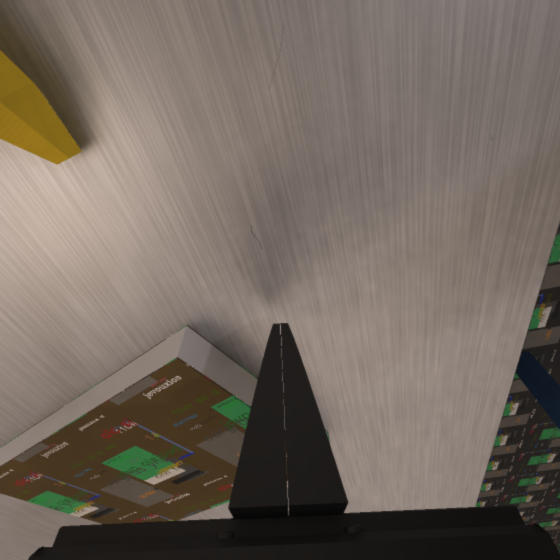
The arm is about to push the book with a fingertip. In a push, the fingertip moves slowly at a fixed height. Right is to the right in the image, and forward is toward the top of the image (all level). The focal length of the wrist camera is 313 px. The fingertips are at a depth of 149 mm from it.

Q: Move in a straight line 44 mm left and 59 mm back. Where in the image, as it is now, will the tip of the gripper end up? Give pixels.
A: [205, 404]

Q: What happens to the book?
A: It slides along with almost no turn.
